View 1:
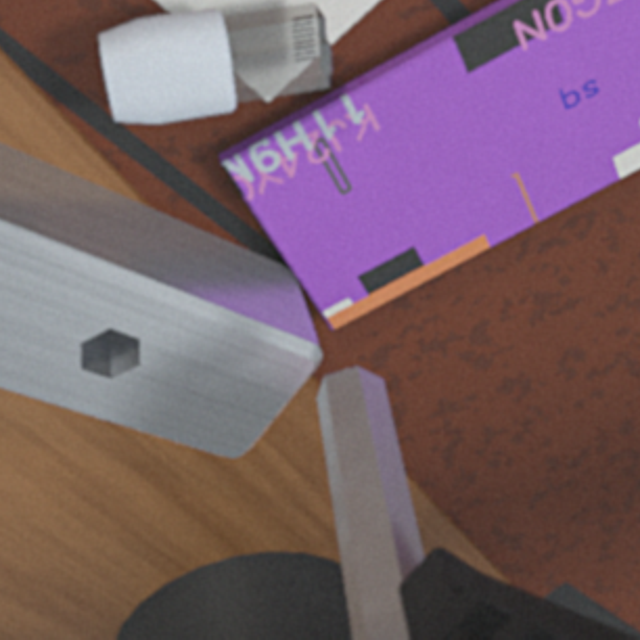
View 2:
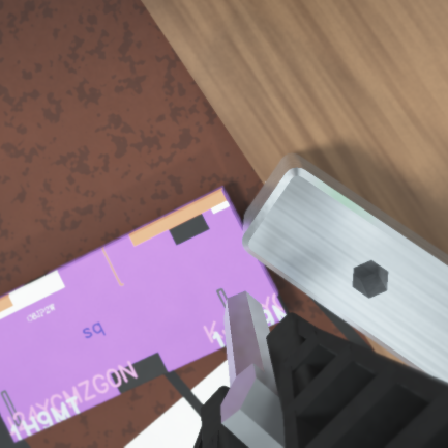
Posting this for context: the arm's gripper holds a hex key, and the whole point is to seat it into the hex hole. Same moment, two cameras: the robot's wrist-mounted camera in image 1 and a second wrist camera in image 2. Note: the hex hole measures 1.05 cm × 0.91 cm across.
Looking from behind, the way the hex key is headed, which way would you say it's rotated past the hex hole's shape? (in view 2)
Clockwise.

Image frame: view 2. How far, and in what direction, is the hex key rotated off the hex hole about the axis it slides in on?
5.2 degrees clockwise

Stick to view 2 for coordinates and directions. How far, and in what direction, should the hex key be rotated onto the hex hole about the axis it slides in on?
5.2 degrees counterclockwise

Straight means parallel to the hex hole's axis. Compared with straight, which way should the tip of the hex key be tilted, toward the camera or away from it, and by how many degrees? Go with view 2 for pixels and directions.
Toward the camera, 6.2°

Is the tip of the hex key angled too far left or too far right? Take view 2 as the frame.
Too far left

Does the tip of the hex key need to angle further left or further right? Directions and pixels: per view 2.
Further right

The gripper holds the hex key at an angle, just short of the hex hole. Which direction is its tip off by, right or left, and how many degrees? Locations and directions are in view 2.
Left, 7.2 degrees

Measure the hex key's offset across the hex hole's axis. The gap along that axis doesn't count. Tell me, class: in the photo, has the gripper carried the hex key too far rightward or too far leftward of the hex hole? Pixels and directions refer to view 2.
It has carried it too far leftward.

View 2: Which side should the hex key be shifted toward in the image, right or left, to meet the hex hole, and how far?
Right, 33.5 mm

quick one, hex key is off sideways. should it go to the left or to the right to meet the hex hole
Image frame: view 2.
to the right
